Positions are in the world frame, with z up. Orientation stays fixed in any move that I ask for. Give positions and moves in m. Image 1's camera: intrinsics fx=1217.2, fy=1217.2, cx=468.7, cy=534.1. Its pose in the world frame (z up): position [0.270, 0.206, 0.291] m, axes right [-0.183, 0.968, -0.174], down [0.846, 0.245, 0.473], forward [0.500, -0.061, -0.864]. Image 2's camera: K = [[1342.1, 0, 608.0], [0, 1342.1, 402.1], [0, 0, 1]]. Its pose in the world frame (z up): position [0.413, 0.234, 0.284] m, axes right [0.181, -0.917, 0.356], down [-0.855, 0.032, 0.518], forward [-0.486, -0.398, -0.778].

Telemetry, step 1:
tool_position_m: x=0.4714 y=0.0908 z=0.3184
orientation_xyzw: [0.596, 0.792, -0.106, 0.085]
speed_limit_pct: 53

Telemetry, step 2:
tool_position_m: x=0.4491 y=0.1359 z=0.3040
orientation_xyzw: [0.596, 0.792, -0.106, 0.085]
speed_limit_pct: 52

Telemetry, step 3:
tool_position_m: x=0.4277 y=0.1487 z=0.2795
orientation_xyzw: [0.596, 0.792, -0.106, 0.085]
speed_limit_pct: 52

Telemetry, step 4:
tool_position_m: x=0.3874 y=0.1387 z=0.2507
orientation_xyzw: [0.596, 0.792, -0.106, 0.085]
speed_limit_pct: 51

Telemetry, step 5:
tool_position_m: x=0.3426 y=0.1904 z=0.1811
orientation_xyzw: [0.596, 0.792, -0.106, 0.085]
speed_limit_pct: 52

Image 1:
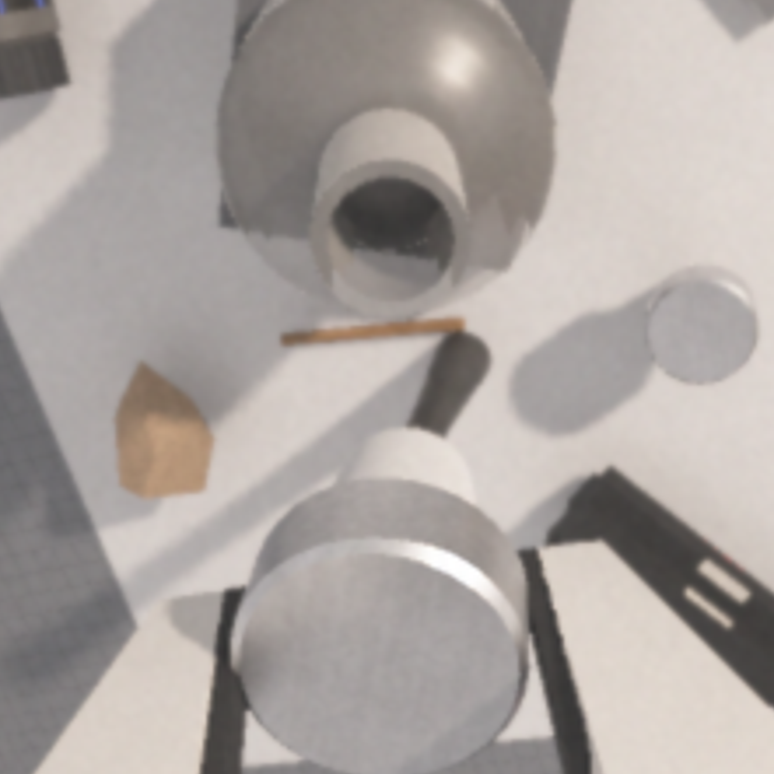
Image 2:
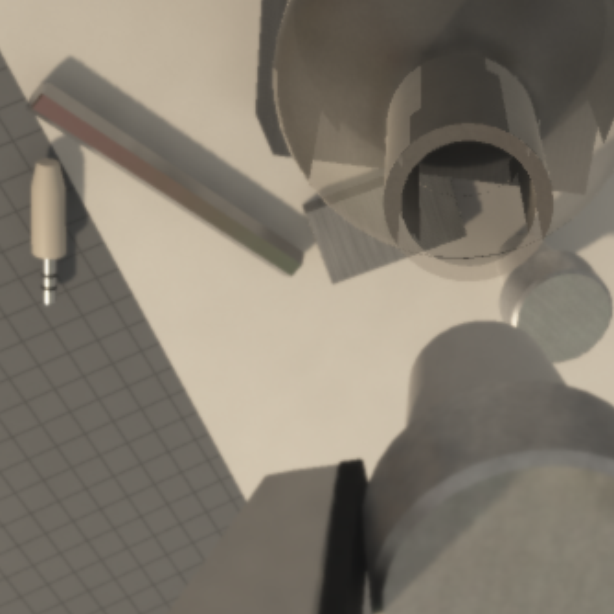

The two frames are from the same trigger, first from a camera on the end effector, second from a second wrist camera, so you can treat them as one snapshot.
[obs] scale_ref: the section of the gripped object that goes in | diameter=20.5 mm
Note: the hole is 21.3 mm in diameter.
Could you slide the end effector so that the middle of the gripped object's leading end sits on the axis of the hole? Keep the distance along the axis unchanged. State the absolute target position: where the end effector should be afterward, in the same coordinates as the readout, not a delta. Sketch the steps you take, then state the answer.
Now at x=0.3426 y=0.1904 z=0.1811
Move by x=-0.0076 y=-0.0022 z=0.0006
x: 0.3426 - 0.0076 = 0.3350
y: 0.1904 - 0.0022 = 0.1882
z: 0.1811 + 0.0006 = 0.1817
=> x=0.3350 y=0.1882 z=0.1817
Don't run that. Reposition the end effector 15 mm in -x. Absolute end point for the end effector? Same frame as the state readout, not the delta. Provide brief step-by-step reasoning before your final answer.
Now at x=0.3426 y=0.1904 z=0.1811
Move by x=-0.0150 y=0.0000 z=0.0000
x: 0.3426 - 0.0150 = 0.3276
y: 0.1904 + 0.0000 = 0.1904
z: 0.1811 + 0.0000 = 0.1811
=> x=0.3276 y=0.1904 z=0.1811
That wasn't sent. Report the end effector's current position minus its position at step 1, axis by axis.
x=-0.1288 y=0.0996 z=-0.1373
